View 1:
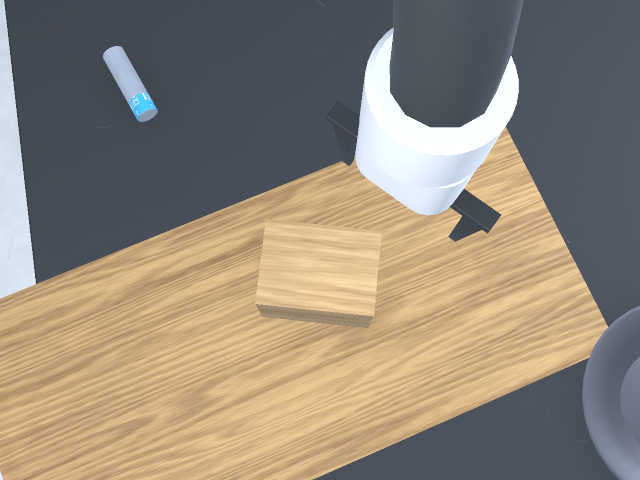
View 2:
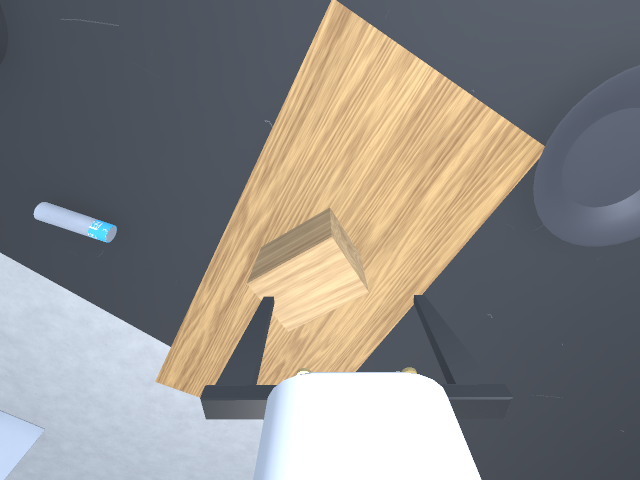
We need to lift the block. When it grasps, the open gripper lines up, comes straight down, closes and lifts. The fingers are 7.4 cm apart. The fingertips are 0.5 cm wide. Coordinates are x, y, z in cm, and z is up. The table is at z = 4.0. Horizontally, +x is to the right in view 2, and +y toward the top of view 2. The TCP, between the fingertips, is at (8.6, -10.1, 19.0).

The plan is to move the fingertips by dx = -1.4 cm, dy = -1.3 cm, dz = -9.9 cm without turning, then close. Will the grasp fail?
Yes.

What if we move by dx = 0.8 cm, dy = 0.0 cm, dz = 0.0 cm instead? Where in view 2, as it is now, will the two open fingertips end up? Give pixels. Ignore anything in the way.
(289, 299) and (429, 298)

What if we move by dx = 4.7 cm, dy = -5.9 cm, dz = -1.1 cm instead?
(355, 363) and (470, 363)

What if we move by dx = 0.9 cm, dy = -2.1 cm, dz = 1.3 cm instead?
(289, 347) and (431, 346)

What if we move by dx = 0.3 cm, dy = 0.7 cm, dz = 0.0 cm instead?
(278, 289) and (420, 288)
